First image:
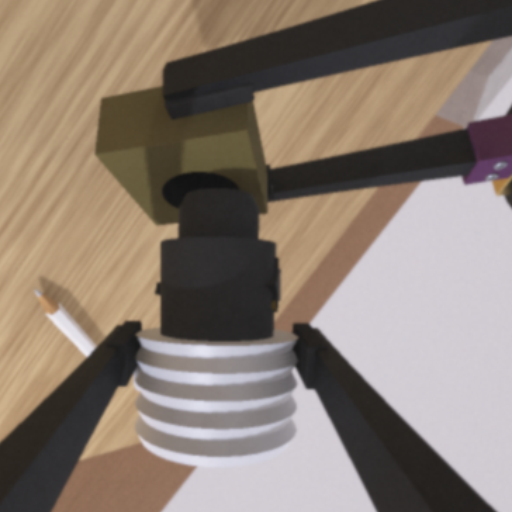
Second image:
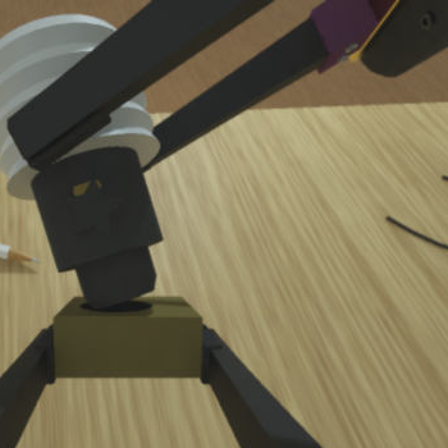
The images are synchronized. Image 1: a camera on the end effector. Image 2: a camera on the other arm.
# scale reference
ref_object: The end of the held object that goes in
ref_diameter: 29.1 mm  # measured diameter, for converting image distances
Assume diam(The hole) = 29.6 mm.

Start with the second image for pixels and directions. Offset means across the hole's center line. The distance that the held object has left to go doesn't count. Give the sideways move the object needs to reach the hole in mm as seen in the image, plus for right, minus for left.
-3.1 mm
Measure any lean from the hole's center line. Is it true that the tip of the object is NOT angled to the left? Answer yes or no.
yes
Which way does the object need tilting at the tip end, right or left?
Left
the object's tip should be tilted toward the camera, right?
no
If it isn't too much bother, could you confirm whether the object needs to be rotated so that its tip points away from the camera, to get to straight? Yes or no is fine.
Yes
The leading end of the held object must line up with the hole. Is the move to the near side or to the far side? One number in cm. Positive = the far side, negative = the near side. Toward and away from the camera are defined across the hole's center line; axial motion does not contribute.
0.78
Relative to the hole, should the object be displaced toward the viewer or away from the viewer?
Away from the viewer
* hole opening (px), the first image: (201, 194)
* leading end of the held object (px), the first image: (219, 196)
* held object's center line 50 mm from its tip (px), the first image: (216, 335)
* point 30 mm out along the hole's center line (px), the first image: (199, 269)
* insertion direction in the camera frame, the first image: [0.02, -0.96, 0.28]
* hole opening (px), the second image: (116, 305)
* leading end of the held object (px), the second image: (124, 299)
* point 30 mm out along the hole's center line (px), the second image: (116, 230)
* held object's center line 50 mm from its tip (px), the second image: (84, 170)
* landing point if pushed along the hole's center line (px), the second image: (124, 308)
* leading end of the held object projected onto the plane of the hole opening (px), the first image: (219, 187)
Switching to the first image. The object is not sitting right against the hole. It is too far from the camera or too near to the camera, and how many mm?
Too near to the camera, by 5.2 mm.
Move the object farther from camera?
Yes
